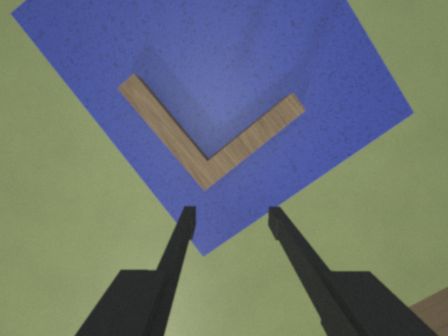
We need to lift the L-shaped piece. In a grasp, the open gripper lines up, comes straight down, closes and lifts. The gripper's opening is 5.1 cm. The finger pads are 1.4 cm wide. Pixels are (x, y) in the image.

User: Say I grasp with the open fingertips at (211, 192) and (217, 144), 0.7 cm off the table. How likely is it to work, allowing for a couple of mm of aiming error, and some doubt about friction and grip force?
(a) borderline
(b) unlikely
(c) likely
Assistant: a
